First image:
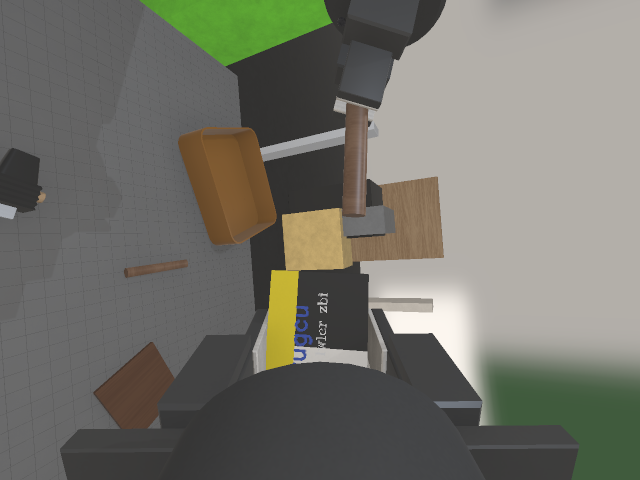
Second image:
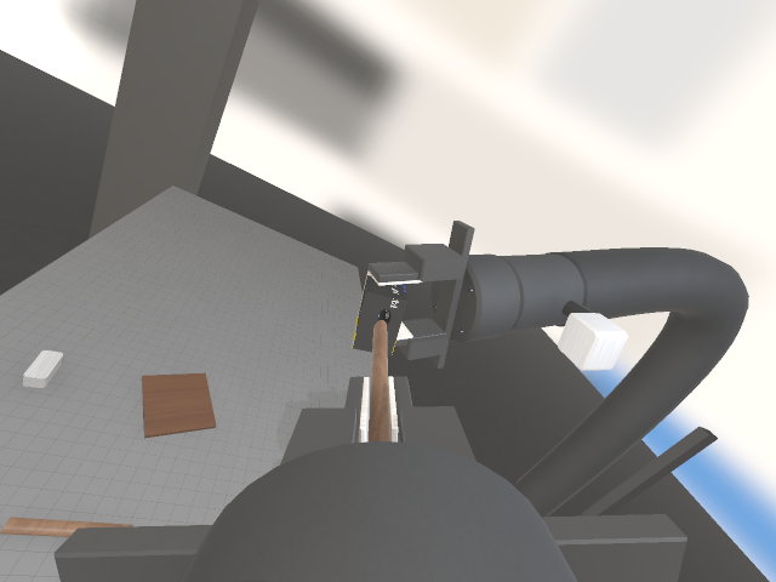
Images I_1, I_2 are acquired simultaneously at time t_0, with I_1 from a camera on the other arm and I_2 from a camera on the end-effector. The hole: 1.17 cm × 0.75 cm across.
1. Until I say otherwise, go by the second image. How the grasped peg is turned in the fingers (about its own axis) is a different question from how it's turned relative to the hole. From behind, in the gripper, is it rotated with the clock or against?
with
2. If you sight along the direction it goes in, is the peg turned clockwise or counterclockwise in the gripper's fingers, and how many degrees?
Clockwise, 11 degrees
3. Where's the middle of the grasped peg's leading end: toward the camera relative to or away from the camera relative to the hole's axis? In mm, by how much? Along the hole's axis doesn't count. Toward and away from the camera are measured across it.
8.2 mm toward
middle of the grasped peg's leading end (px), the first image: (353, 215)
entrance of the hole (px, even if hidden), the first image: (335, 273)
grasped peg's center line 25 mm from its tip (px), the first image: (355, 165)
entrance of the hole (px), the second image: (384, 318)
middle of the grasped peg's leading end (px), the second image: (380, 329)
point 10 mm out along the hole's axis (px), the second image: (384, 326)
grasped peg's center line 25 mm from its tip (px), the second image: (379, 355)
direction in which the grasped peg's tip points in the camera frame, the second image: [-0.01, -0.39, 0.92]
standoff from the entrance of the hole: 27.8 mm
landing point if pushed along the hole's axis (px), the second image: (380, 306)
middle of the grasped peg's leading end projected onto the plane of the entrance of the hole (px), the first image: (352, 274)
